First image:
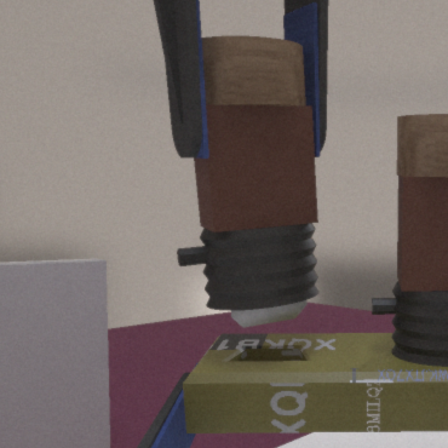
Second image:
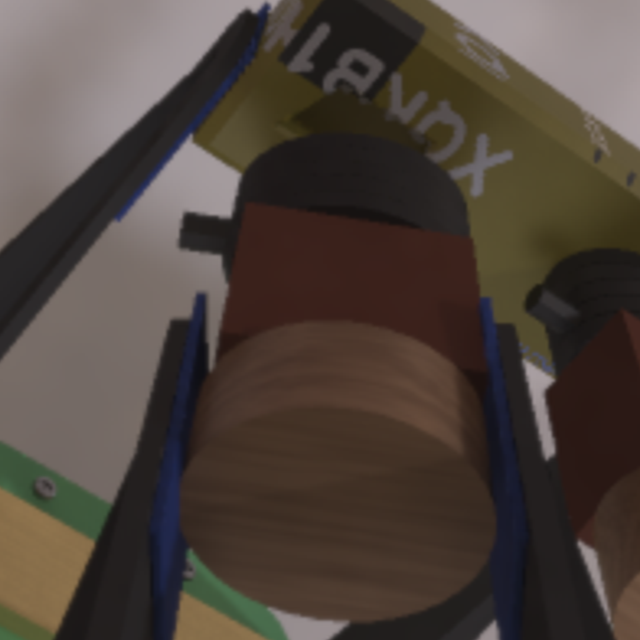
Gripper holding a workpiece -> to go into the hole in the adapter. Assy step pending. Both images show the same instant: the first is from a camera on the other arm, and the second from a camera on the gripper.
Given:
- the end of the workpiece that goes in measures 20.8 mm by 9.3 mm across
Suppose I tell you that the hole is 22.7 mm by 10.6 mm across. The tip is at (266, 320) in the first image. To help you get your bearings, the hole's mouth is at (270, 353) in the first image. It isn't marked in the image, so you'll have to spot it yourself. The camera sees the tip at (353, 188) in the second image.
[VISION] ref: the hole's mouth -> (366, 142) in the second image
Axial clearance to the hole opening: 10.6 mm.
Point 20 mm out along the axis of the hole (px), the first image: (267, 284)
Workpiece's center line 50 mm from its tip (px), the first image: (251, 133)
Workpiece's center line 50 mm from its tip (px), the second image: (343, 390)
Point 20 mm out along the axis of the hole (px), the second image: (367, 207)
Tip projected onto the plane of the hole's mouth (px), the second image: (353, 155)
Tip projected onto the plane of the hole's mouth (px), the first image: (267, 356)
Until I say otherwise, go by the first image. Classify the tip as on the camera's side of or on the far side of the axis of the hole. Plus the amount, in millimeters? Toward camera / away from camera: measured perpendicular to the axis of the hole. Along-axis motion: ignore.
Camera's side, 2.6 mm
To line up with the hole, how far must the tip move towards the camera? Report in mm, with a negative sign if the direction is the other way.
-2.6
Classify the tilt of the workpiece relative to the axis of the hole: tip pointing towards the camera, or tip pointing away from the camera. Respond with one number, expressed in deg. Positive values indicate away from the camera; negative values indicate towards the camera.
-1.4
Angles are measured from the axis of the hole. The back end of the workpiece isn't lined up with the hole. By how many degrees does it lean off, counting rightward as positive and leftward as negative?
-1.9°
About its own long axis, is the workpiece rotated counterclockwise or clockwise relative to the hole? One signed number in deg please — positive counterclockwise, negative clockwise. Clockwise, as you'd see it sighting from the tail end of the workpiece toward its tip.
27.1
